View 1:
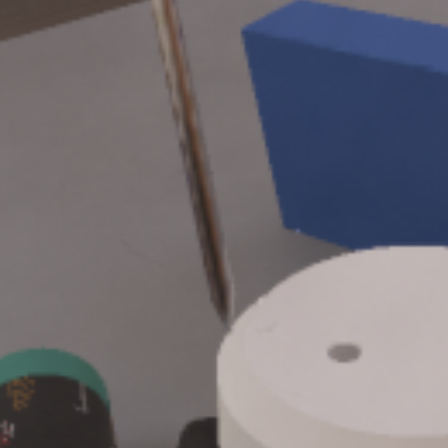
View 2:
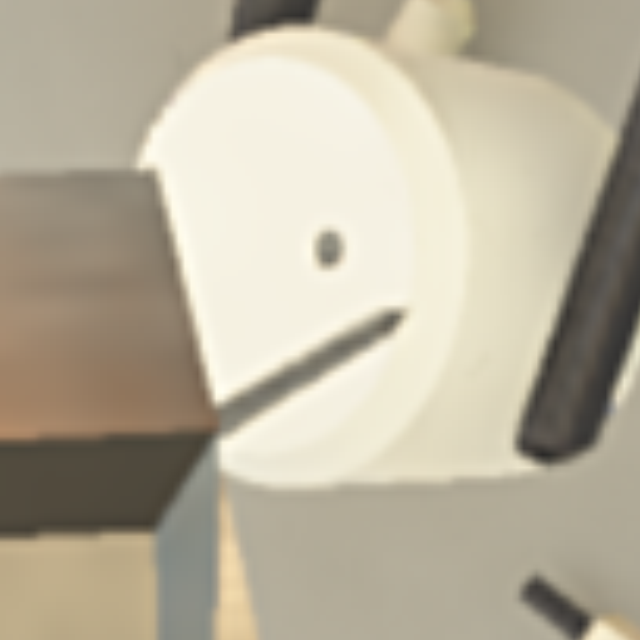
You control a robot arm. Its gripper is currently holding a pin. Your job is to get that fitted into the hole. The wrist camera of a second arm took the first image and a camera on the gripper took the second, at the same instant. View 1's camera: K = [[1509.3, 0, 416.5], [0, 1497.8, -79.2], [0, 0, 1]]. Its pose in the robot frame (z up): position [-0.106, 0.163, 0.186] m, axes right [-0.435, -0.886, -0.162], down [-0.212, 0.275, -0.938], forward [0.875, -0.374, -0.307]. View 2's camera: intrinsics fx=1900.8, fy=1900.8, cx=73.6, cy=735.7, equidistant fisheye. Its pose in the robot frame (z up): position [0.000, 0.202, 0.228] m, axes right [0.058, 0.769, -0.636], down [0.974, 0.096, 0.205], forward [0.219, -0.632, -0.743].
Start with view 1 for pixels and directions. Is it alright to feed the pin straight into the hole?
Not yet. Tilt the pin's rear end 10 degrees right and 19 degrees closer to the camera, pivoting on its tip. Shift the pin 9.3 mm right and 1.2 mm closer to the camera. Then slide it straight in.

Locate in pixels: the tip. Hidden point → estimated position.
(230, 333)

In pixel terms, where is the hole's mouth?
(345, 351)

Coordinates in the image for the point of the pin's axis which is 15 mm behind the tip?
(194, 154)

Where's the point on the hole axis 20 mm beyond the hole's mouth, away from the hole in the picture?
(341, 128)

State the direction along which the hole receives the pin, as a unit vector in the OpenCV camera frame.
[0.00, 0.96, 0.30]

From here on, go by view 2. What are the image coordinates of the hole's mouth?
(326, 248)

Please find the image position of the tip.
(408, 307)

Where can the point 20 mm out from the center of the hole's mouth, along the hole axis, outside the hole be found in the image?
(112, 233)

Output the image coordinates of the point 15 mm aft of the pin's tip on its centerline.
(272, 389)

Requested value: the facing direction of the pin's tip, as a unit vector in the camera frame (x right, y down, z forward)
[0.66, -0.48, 0.58]

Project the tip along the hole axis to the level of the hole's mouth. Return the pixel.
(422, 308)

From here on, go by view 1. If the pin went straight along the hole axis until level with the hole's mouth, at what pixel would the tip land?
(230, 348)
